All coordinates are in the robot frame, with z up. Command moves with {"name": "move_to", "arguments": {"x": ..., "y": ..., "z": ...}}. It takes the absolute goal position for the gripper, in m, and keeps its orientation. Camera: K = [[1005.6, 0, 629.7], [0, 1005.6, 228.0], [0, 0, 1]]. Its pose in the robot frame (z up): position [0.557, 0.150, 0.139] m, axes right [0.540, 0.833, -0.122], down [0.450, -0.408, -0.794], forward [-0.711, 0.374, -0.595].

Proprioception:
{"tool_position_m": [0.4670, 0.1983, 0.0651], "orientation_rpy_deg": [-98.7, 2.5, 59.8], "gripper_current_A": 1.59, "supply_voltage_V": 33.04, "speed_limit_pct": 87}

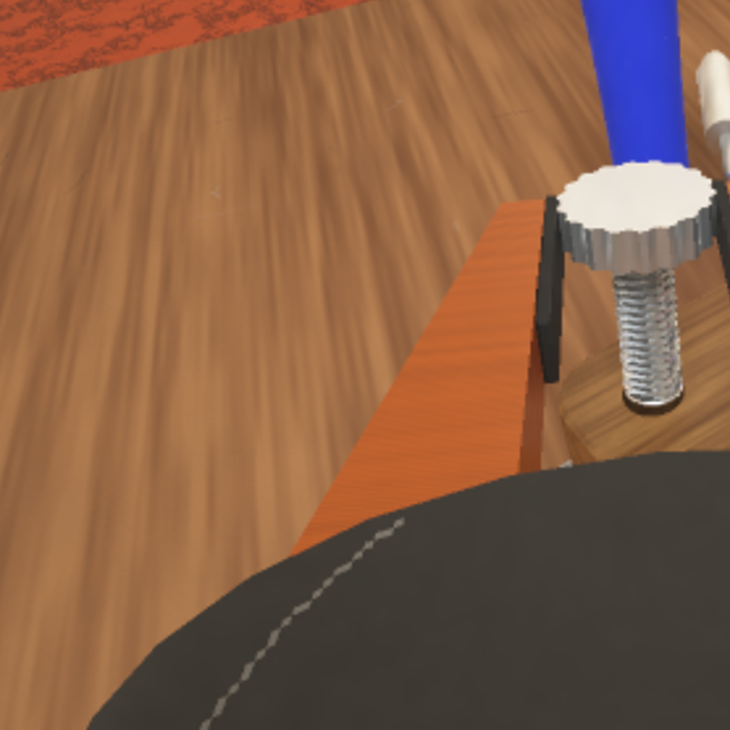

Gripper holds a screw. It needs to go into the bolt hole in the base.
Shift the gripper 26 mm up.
{"name": "move_to", "arguments": {"x": 0.4670, "y": 0.1983, "z": 0.0911}}

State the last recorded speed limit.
87%

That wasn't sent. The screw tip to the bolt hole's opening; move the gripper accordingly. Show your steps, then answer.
Now at [0.4670, 0.1983, 0.0651]
Move by [0.0000, -0.0001, -0.0007]
x: 0.4670 + 0.0000 = 0.4670
y: 0.1983 - 0.0001 = 0.1982
z: 0.0651 - 0.0007 = 0.0644
Final answer: {"name": "move_to", "arguments": {"x": 0.4670, "y": 0.1982, "z": 0.0644}}
